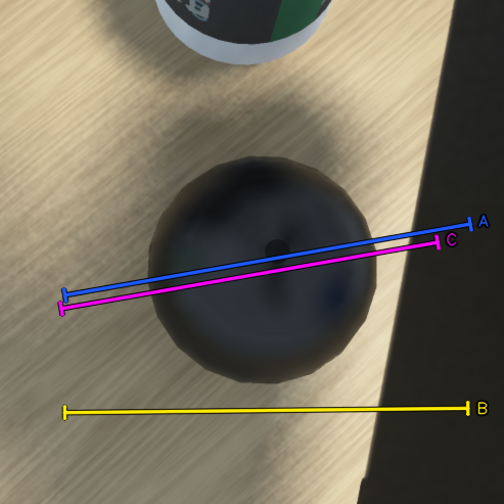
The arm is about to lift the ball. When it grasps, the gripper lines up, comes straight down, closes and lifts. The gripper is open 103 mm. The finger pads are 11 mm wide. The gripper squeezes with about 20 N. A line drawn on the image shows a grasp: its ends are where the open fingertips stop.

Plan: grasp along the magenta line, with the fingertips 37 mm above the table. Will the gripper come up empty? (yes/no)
no
